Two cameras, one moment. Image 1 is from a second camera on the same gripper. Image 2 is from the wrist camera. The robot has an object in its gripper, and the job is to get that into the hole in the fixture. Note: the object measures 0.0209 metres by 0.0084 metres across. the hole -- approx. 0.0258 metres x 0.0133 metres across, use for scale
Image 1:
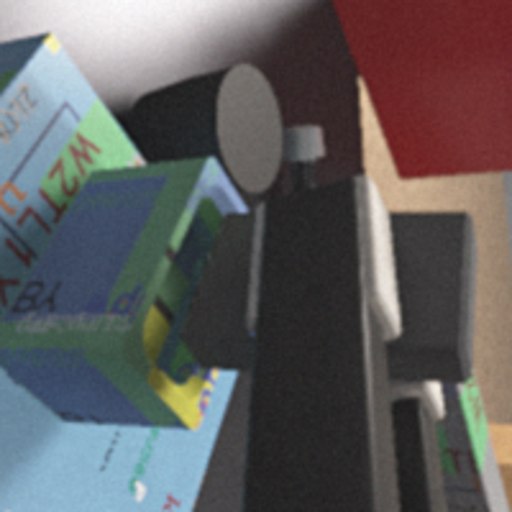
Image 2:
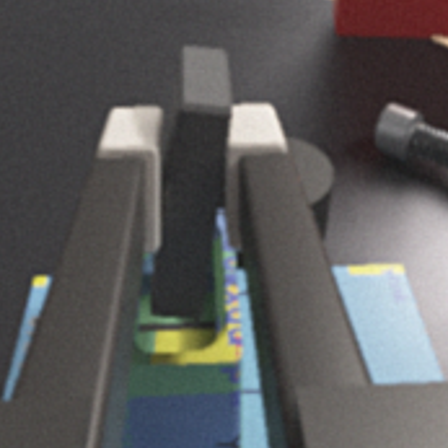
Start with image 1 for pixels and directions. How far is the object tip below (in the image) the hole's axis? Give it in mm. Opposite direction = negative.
0.2

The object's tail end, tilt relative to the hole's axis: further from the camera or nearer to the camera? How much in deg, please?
Further, 8 degrees

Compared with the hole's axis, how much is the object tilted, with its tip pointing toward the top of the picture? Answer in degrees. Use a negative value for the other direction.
3

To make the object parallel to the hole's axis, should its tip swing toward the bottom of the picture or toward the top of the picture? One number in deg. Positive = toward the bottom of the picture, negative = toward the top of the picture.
3
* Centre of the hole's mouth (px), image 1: x=204, y=285
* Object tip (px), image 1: x=209, y=287
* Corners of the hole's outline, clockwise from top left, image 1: x=213, y=186, x=250, y=242, x=194, y=396, x=145, y=341
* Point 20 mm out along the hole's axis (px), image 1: x=333, y=281
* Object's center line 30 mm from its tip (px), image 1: x=421, y=291
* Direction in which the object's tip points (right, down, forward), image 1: [-0.96, 0.05, 0.28]
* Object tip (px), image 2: x=176, y=274
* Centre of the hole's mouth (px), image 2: x=176, y=277
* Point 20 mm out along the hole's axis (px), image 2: x=175, y=173
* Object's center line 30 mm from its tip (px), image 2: x=199, y=111
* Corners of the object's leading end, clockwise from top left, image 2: x=158, y=233, x=195, y=236, x=197, y=321, x=154, y=317
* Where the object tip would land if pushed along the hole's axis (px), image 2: x=176, y=278
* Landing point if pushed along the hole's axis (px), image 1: x=203, y=287

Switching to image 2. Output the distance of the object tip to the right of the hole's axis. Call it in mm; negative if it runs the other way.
0.0
